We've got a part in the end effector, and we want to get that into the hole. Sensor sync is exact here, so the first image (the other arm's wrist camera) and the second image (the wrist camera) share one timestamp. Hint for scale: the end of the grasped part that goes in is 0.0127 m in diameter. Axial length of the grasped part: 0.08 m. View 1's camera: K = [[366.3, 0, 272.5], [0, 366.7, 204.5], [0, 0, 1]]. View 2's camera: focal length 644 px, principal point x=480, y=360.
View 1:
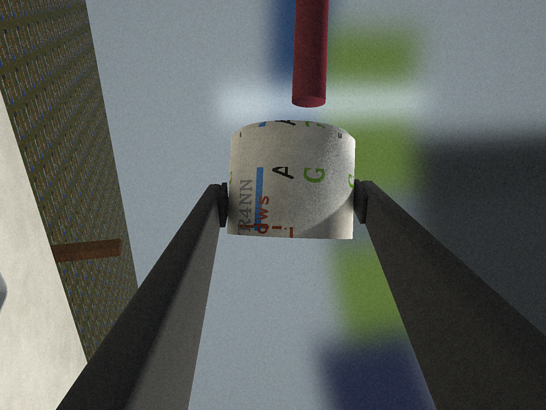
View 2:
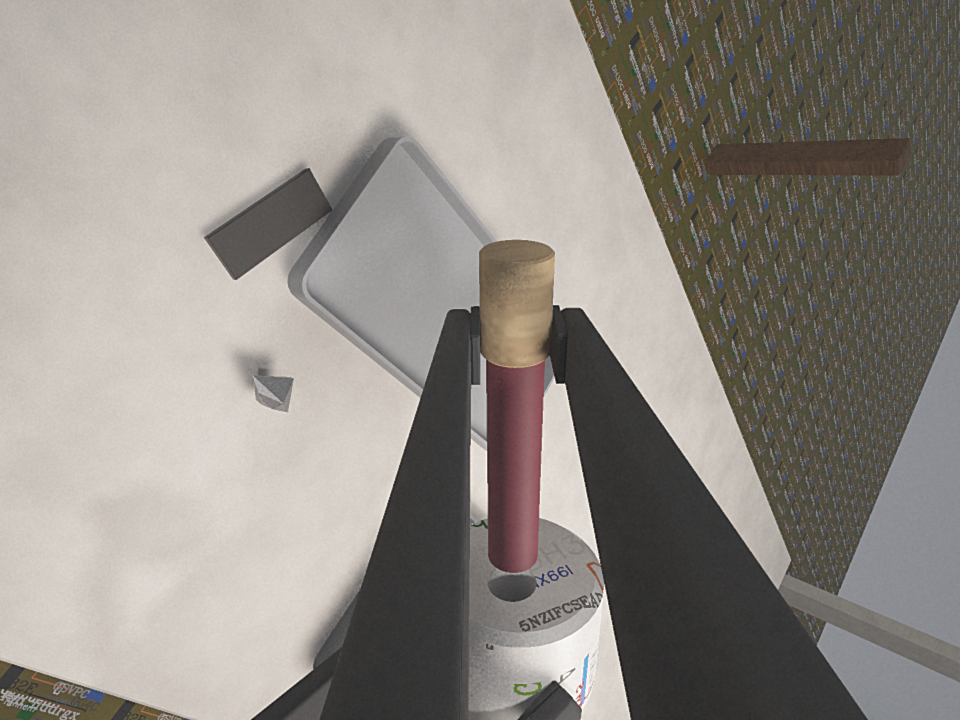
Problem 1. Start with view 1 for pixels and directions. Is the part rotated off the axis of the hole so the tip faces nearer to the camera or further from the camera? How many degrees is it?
0°
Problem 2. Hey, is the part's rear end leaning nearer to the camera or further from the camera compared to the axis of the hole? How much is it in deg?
0°
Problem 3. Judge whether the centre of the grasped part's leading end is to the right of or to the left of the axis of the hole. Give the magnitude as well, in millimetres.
1.6 mm right
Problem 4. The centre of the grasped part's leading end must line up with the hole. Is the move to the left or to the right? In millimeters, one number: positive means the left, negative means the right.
1.6
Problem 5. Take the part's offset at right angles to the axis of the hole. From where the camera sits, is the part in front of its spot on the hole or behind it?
in front
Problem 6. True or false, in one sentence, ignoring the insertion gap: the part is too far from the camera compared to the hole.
False, it is not too far from the camera.
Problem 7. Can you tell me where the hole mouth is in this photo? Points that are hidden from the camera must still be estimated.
x=303, y=133
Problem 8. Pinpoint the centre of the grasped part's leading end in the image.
x=308, y=102
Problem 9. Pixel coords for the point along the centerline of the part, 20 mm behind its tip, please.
x=310, y=49
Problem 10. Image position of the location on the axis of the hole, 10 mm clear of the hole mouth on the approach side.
x=304, y=107
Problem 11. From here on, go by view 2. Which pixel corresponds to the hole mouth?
x=511, y=582
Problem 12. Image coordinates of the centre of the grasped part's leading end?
x=512, y=554
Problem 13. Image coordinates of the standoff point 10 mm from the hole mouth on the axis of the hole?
x=512, y=554
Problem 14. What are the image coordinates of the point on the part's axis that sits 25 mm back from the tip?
x=513, y=475
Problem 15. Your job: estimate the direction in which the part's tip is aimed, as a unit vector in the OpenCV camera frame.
[0.01, 0.89, 0.46]
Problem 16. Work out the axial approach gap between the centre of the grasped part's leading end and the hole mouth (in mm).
11.7
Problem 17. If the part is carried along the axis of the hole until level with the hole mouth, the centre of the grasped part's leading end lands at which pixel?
x=512, y=587
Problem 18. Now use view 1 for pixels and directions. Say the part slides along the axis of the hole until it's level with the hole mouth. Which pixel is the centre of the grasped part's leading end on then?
x=307, y=133
